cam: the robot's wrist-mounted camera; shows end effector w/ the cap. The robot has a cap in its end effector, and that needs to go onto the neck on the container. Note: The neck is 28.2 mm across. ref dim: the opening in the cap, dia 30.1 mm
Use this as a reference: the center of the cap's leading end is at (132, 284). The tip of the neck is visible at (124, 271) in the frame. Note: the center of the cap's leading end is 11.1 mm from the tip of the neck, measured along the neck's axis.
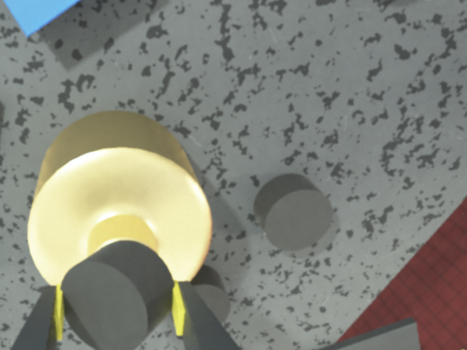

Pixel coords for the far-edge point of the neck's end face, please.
(127, 300)

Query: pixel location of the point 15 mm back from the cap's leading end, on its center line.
(111, 301)

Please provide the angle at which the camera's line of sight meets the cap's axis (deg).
38

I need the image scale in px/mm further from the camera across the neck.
2.2

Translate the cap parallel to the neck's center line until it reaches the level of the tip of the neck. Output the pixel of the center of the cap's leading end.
(130, 267)

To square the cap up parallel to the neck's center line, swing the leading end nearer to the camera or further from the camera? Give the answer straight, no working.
nearer

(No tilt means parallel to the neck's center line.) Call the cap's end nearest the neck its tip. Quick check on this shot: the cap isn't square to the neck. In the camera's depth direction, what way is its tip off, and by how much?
Away from the camera, 11°

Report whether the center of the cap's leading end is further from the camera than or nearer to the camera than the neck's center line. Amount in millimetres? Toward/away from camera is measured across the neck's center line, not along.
1 mm nearer

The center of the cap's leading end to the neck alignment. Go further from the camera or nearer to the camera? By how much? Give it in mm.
1 mm further

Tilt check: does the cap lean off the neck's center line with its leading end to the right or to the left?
right
